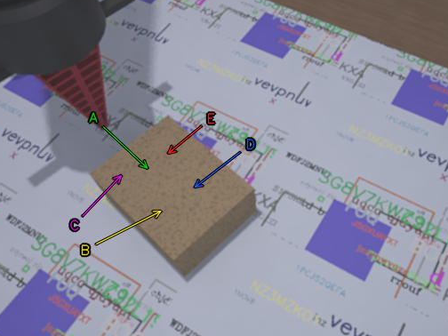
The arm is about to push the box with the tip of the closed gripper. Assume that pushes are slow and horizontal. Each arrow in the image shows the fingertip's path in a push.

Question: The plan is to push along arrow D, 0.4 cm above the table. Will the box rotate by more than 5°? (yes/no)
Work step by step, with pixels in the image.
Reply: The push goes from [240, 152] to [194, 187].
In the image, it goes mostly left.
The center of mass is at [175, 192]. Projected to the push's height, it's at [179, 201].
The push's line passes through the center of mass.
Pushing left, through the center of mass, slides it with almost no turn.
Answer: no
